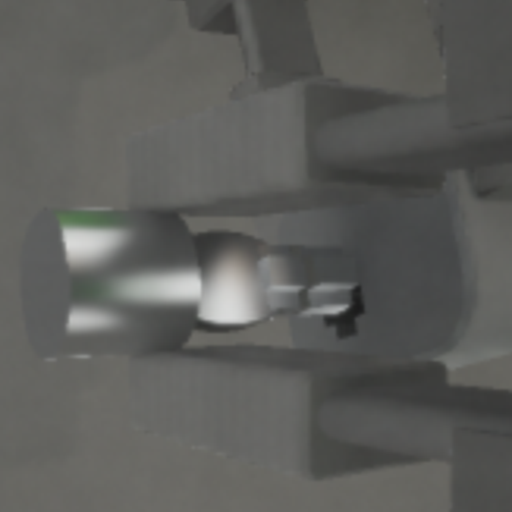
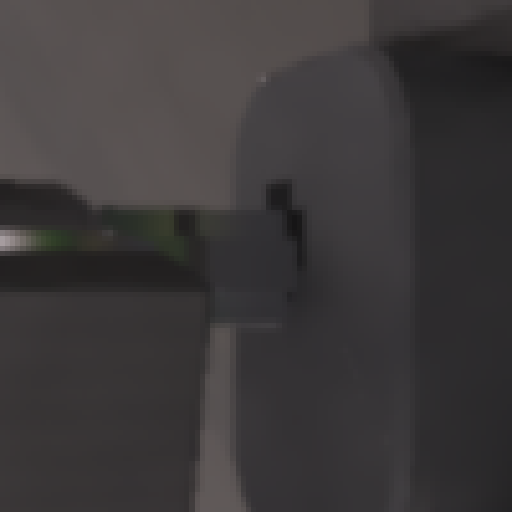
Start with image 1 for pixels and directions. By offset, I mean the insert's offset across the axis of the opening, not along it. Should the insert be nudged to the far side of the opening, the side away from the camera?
Yes
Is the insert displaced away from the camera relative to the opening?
No
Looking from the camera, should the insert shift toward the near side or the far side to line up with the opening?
Far side
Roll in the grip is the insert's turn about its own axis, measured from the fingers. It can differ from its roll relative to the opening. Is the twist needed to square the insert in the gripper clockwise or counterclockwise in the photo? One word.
clockwise
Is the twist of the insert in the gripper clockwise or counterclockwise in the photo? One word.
counterclockwise
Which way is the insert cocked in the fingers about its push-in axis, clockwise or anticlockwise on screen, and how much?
anticlockwise, 17°
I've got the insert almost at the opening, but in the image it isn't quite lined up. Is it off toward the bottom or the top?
top
